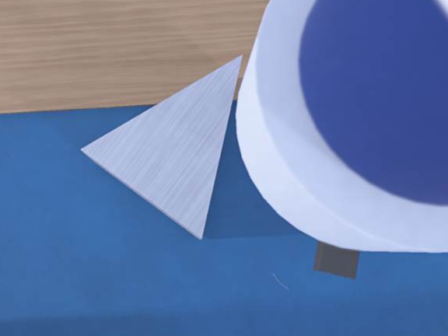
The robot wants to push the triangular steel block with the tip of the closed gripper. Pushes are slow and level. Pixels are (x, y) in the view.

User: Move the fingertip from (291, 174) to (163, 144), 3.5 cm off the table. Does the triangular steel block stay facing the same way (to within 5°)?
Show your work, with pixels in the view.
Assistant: In the view, it goes mostly left.
The center of mass is at (176, 152). Projected to the push's height, it's at (175, 147).
The push's line passes through the center of mass.
Pushing left, through the center of mass, slides it with almost no turn.
Answer: Yes.
